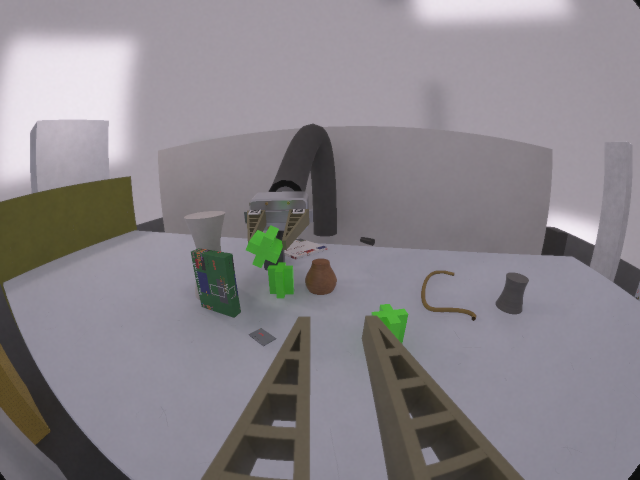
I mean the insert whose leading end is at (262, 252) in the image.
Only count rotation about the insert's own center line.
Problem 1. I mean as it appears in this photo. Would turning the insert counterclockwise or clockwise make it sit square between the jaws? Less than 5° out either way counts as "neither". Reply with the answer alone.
Counterclockwise
